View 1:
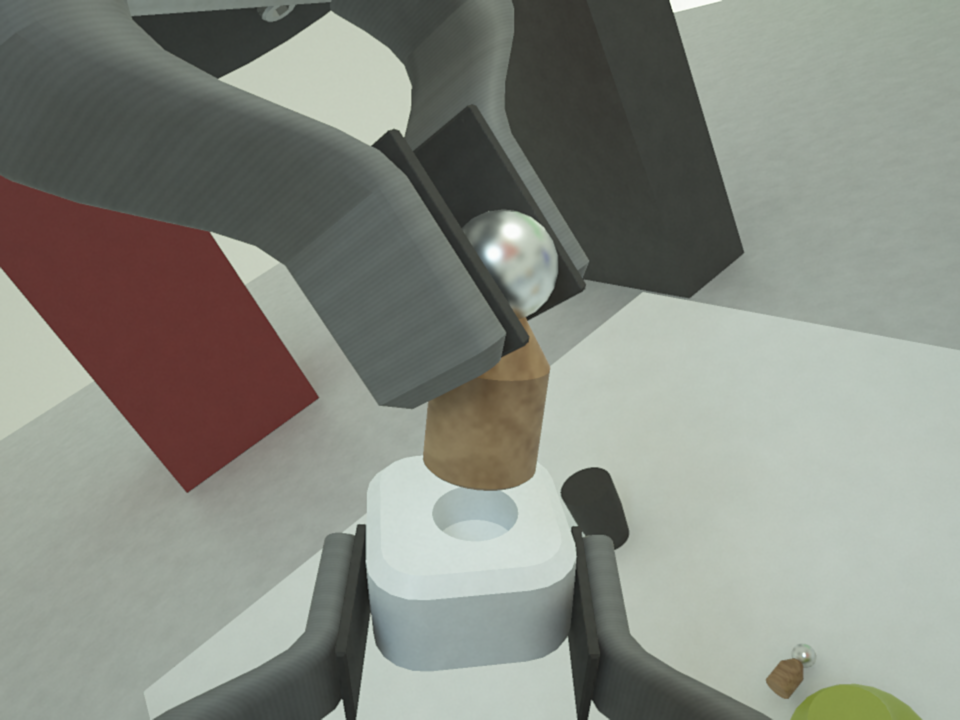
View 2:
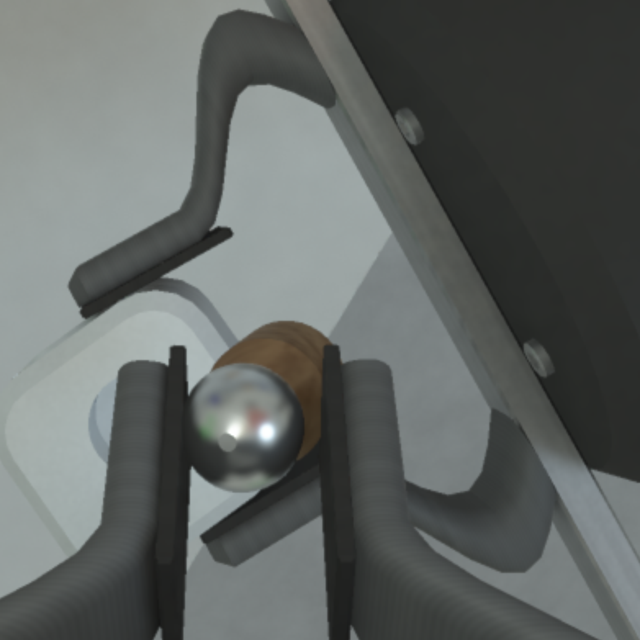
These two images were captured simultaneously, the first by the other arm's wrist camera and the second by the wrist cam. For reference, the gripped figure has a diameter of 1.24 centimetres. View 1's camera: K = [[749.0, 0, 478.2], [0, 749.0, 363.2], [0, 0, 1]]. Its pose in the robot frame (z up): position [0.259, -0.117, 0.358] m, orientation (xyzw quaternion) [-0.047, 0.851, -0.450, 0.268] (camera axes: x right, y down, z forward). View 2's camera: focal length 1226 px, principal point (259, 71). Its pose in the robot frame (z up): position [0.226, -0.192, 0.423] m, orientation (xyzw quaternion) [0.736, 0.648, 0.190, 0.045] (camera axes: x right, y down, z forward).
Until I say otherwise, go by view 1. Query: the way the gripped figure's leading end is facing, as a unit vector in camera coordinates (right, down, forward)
[-0.11, 0.95, 0.30]
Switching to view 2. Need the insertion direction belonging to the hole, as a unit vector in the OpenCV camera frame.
[0.00, 0.04, 1.00]
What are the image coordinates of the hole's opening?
(139, 423)
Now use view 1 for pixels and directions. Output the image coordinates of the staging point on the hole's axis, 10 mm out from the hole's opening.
(475, 456)
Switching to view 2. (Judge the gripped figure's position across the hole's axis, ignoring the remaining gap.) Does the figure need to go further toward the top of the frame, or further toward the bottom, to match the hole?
Further toward the bottom
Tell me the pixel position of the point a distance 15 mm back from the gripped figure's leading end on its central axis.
(259, 409)
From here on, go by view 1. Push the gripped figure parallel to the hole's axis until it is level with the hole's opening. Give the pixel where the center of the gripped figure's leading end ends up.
(478, 621)
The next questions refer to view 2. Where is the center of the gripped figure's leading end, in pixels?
(288, 378)
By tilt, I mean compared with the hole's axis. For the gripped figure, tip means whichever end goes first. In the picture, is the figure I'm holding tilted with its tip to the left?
No
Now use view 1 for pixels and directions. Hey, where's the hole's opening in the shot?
(475, 511)
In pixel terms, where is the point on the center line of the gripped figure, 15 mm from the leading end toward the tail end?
(494, 334)
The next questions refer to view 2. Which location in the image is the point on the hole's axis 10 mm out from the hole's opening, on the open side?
(131, 444)
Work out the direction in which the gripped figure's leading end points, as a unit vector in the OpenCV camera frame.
[0.21, 0.05, 0.98]
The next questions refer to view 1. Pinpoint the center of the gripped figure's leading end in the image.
(478, 466)
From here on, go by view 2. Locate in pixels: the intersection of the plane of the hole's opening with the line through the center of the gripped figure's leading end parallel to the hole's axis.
(283, 339)
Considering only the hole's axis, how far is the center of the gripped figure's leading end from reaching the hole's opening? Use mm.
23.6 mm
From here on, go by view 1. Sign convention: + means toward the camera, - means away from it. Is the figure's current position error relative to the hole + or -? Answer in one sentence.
The error is +.
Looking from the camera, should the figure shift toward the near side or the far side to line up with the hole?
Far side
